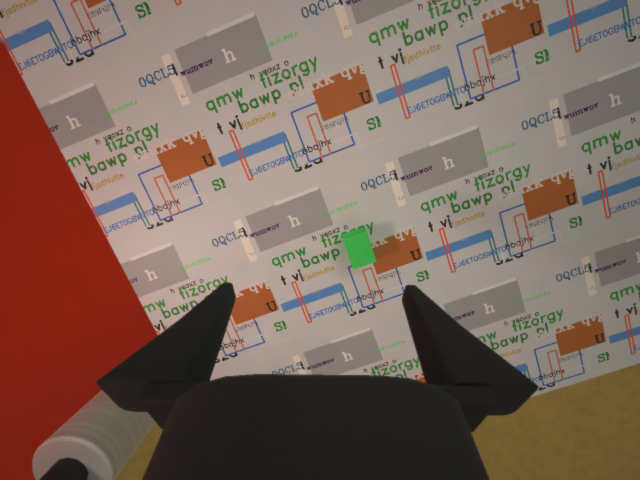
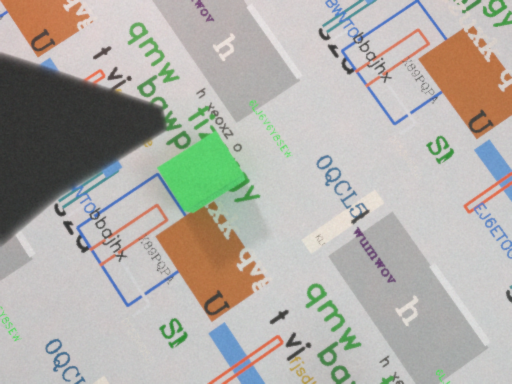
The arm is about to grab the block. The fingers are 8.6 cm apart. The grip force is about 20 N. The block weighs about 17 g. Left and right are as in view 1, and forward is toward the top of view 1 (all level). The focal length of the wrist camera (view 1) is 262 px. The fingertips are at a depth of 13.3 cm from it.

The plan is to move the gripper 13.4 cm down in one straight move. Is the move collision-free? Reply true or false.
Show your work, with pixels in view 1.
Path of the gripper's tip: (318, 291) to (319, 242)
Height above the table: 13.7 cm to 0.3 cm
After 10.9 cm, a finger hits the block at (368, 252).
Answer: false

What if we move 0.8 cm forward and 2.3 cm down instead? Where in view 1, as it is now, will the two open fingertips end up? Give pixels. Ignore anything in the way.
(245, 264) and (392, 266)

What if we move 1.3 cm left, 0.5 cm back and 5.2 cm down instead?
(240, 270) and (361, 271)

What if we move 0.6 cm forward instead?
(233, 278) and (404, 280)

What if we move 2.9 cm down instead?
(249, 273) and (388, 274)

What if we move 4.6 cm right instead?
(325, 290) and (494, 292)

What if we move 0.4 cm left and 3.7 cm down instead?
(246, 269) and (379, 271)

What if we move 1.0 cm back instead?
(235, 309) and (402, 311)

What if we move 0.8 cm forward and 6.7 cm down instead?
(262, 248) and (376, 249)
